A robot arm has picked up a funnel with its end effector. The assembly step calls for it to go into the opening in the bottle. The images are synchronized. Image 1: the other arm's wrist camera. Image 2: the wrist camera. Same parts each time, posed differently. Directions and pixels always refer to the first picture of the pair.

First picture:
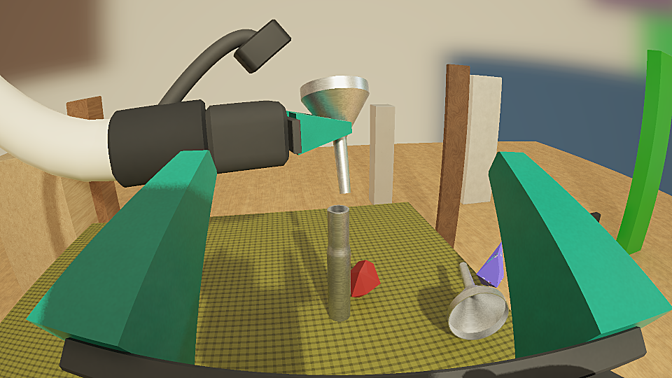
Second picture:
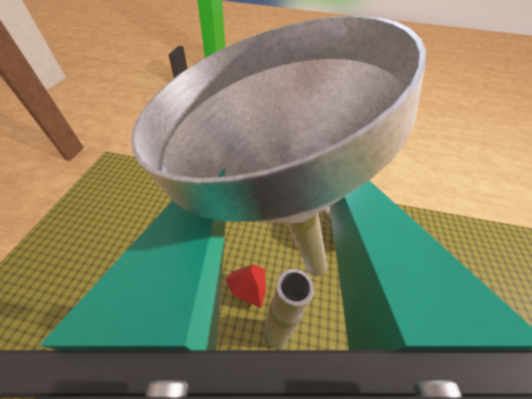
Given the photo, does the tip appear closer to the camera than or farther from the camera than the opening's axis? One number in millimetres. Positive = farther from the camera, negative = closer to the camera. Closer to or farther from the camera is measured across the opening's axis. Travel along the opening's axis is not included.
-6.4
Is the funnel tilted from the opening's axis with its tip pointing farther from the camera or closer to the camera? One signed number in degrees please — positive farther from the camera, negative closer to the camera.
-18
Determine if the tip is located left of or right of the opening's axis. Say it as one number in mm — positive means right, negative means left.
6.1
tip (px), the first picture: (345, 193)
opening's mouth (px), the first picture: (338, 208)
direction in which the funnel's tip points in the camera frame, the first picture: [0.10, 0.99, 0.02]

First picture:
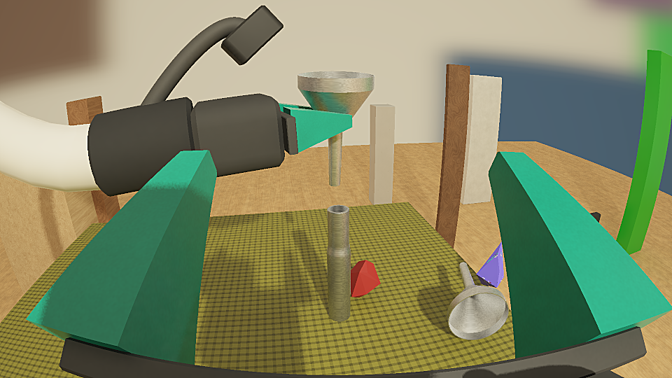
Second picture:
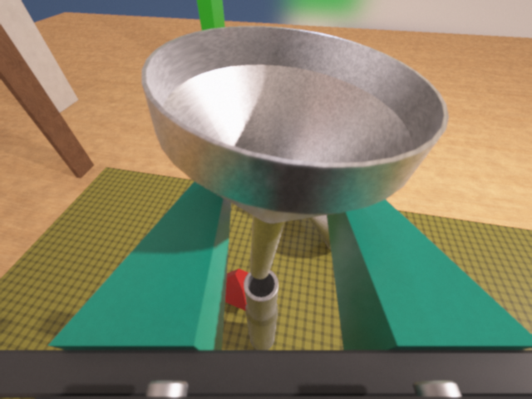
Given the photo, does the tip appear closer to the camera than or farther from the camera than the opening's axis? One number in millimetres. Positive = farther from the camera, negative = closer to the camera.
-0.5
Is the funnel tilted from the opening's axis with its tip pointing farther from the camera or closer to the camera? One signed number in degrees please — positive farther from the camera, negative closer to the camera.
5
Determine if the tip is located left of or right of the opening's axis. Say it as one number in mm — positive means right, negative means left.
-2.9
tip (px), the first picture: (334, 184)
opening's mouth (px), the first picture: (338, 208)
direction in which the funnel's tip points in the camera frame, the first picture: [-0.01, 0.91, 0.42]

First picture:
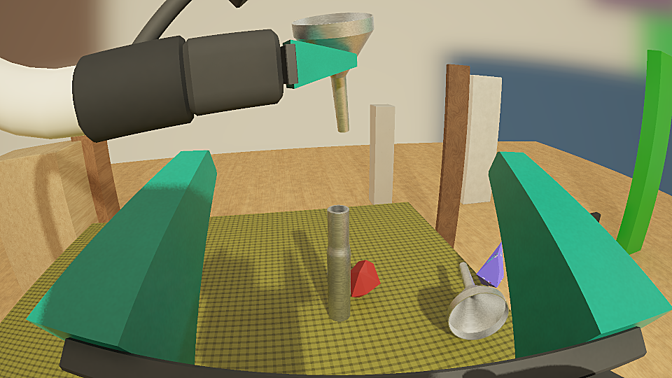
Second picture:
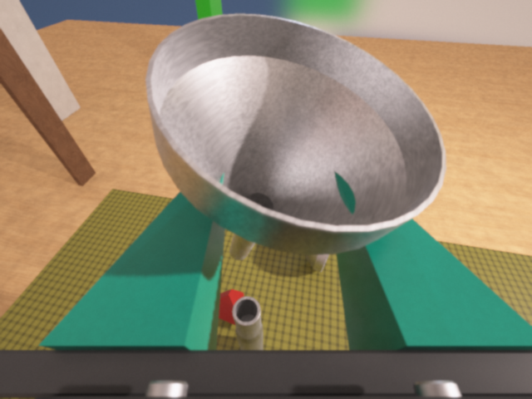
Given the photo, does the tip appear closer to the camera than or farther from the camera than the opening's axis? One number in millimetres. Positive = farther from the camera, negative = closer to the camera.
2.9
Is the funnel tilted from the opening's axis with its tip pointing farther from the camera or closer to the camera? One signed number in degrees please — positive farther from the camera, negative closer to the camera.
16
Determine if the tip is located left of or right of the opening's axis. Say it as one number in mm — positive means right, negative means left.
5.2
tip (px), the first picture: (343, 130)
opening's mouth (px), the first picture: (338, 208)
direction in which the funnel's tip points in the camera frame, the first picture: [0.10, 0.81, 0.59]

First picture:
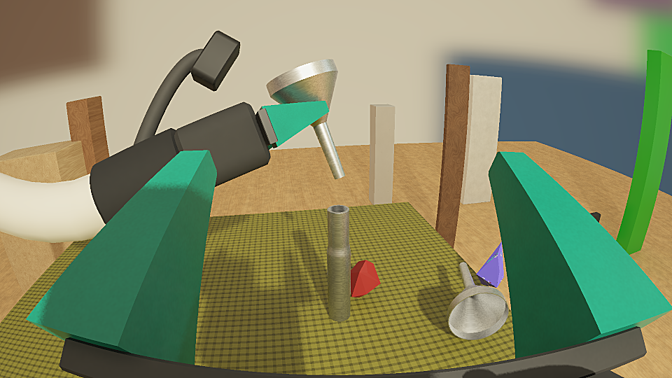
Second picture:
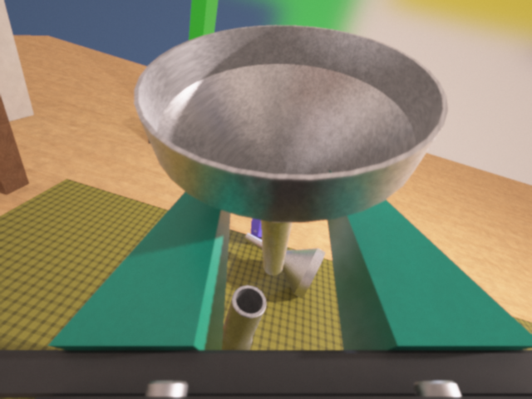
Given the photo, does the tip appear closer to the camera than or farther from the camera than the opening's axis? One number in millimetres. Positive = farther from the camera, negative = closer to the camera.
-4.7
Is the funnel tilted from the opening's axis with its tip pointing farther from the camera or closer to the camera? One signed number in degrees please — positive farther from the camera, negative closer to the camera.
-8
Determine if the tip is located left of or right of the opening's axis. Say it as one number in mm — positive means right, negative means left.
1.7
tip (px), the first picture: (339, 177)
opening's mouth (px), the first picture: (338, 208)
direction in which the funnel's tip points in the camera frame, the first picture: [0.35, 0.92, 0.19]

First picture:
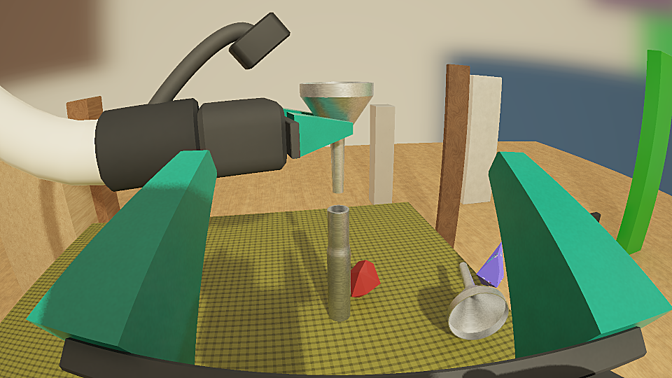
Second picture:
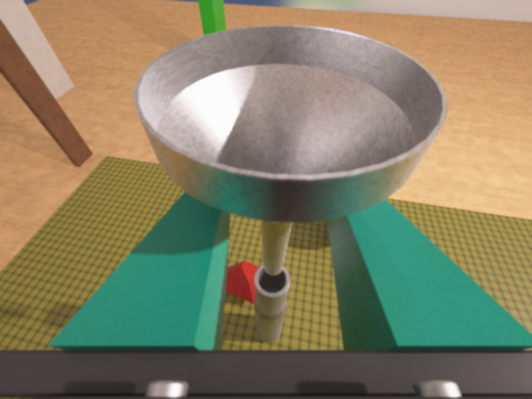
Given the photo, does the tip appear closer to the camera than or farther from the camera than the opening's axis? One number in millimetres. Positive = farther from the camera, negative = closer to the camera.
0.0
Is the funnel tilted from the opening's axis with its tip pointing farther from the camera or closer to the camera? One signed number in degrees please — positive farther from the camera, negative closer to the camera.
0
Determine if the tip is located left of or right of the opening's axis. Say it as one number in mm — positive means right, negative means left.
0.0
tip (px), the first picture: (338, 191)
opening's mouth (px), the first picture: (338, 208)
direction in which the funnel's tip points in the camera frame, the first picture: [0.01, 0.94, 0.34]
